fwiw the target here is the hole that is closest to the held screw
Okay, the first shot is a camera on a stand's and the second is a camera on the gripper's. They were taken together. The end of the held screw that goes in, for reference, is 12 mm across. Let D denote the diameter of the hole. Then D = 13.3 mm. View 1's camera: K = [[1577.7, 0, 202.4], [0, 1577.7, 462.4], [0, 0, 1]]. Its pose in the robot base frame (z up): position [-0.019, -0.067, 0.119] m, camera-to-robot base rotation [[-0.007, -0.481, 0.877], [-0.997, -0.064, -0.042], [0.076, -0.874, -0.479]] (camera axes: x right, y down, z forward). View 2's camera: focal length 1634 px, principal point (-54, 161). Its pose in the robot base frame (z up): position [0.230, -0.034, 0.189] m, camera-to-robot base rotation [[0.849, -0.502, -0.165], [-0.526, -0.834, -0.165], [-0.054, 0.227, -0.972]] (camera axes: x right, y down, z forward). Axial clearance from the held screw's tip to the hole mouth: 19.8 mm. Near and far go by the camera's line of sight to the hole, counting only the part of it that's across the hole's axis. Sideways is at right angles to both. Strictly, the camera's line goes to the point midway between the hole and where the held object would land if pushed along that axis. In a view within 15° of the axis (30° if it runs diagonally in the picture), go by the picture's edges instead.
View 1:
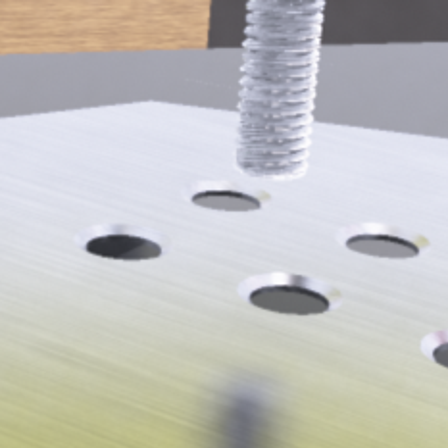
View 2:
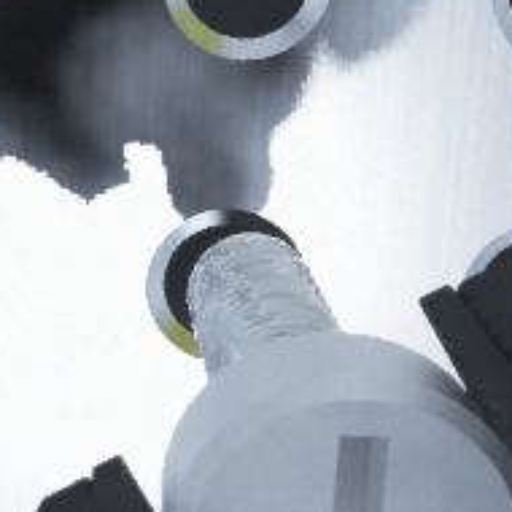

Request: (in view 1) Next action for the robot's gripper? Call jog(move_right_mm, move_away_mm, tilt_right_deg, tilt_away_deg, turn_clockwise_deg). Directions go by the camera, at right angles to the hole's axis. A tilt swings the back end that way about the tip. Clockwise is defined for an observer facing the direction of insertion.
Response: jog(5.4, -2.4, 0, 0, 0)
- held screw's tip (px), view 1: (269, 168)
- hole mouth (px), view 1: (290, 293)
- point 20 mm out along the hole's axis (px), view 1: (303, 175)
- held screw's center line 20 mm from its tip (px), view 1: (281, 42)
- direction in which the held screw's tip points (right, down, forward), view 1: [-0.07, 0.87, 0.48]
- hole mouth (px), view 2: (226, 287)
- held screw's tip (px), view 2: (249, 290)
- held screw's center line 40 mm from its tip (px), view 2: (317, 461)
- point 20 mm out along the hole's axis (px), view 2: (250, 350)
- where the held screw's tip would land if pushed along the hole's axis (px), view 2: (225, 234)
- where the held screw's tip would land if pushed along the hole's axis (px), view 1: (258, 284)
